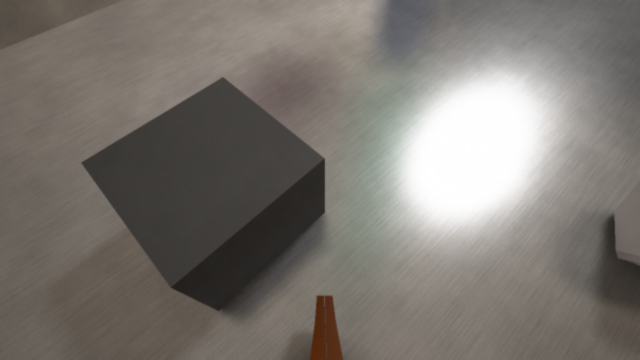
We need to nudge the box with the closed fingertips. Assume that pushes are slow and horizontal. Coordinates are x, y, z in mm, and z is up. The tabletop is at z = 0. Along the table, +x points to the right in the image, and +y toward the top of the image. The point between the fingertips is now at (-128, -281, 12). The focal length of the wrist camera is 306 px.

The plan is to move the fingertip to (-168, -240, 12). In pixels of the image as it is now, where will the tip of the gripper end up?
(243, 217)

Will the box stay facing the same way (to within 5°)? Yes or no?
Yes
